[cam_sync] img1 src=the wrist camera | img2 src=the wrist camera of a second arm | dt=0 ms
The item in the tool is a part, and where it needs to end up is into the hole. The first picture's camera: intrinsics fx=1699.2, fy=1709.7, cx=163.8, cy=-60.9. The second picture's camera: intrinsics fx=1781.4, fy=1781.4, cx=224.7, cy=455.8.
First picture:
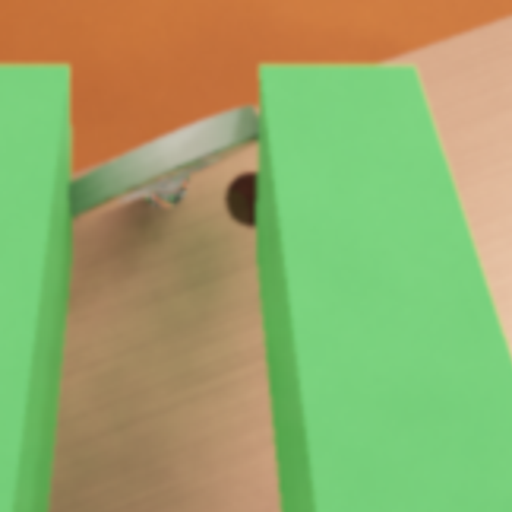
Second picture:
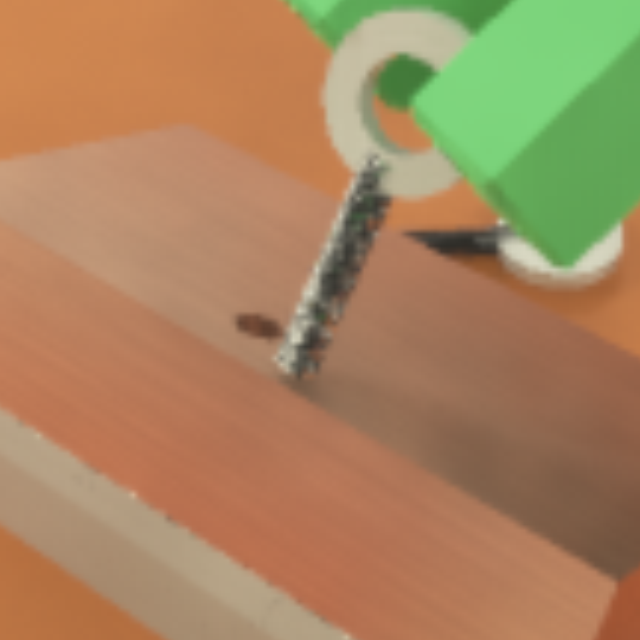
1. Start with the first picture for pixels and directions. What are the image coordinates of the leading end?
(164, 184)

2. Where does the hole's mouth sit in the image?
(252, 199)

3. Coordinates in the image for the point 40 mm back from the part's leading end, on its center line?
(164, 158)

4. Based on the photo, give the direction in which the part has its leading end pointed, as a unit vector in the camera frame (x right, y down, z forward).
[0.00, 0.20, 0.98]

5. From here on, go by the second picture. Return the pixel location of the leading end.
(295, 366)

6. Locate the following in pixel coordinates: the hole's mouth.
(259, 326)

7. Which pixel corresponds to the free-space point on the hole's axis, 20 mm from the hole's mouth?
(304, 168)

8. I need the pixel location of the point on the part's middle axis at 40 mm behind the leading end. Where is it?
(435, 45)

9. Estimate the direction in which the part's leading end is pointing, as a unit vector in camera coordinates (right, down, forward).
[-0.33, 0.77, 0.54]

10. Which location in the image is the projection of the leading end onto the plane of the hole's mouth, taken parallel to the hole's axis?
(294, 369)

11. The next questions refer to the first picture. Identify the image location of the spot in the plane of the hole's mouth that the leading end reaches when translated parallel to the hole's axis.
(164, 185)

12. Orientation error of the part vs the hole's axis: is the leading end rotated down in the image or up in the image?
Up

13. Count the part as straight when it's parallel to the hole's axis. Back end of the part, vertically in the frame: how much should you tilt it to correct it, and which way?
2°, up

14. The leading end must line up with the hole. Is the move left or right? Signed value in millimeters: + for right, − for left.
10

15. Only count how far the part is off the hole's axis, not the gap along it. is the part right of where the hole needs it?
no

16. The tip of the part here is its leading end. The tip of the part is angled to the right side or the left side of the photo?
It is angled to the right side.

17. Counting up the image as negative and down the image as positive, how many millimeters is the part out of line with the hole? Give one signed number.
-1 mm

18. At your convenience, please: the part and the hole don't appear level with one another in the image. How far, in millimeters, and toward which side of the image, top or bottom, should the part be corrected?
Toward the bottom, 1 mm

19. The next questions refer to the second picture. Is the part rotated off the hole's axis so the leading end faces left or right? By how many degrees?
Left, 6 deg

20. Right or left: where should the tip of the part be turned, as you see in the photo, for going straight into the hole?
right
